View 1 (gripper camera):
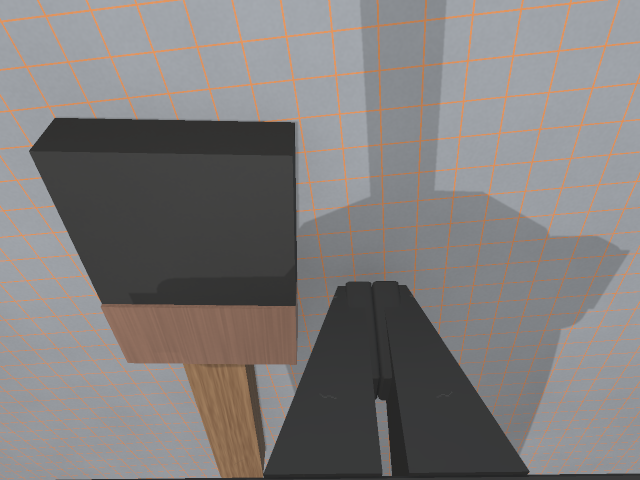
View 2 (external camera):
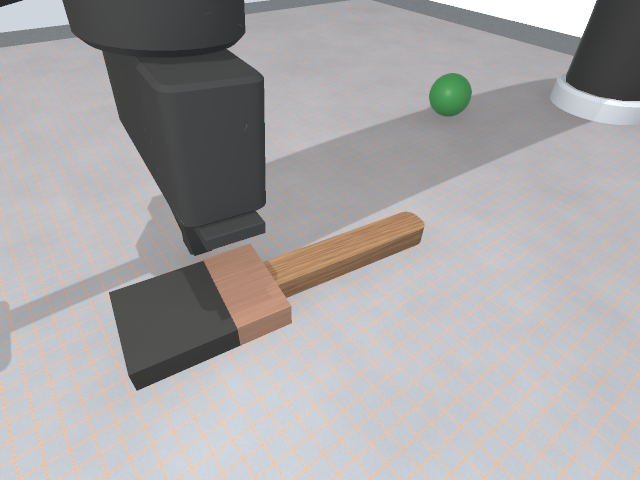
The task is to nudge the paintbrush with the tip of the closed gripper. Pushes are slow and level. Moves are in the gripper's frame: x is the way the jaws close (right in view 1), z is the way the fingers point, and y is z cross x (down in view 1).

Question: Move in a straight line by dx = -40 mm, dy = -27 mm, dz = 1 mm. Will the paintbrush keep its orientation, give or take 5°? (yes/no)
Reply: no

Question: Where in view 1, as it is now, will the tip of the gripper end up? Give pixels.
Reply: (198, 221)

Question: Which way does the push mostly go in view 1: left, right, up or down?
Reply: left

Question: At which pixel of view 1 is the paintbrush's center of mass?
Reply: (214, 336)
